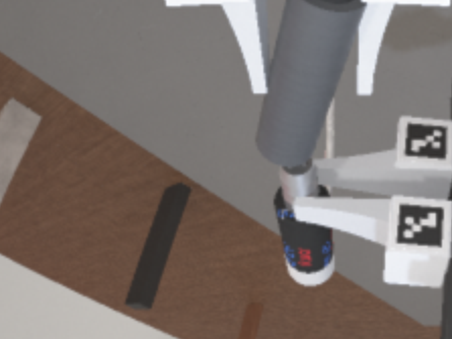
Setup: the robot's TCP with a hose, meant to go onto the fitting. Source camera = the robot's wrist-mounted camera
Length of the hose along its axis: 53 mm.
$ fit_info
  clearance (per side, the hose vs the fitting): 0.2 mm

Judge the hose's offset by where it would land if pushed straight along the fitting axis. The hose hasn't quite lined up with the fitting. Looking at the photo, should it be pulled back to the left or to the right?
It should be pulled back to the right.
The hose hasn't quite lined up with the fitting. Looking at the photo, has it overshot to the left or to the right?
It has overshot to the left.
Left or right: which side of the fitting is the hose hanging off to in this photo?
left
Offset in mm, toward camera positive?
-1.6 mm
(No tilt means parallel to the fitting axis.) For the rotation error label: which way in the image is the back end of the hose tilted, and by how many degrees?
Right, 14°
